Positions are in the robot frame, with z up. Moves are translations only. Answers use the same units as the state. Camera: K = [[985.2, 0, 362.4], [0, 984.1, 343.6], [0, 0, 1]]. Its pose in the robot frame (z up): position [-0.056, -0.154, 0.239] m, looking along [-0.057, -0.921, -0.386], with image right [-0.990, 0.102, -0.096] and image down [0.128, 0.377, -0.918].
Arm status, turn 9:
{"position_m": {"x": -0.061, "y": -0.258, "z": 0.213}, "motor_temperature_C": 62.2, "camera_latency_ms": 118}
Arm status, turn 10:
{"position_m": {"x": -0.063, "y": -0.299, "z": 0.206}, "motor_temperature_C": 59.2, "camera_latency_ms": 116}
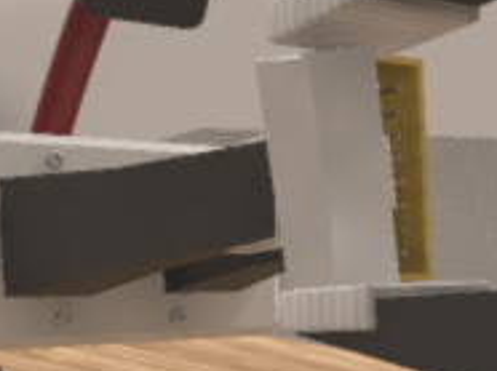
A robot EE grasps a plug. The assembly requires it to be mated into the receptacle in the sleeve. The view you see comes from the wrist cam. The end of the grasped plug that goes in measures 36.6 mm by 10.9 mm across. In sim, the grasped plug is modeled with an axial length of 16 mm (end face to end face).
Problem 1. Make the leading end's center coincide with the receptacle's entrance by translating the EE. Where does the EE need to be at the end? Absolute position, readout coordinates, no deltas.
{"x": -0.080, "y": -0.314, "z": 0.202}
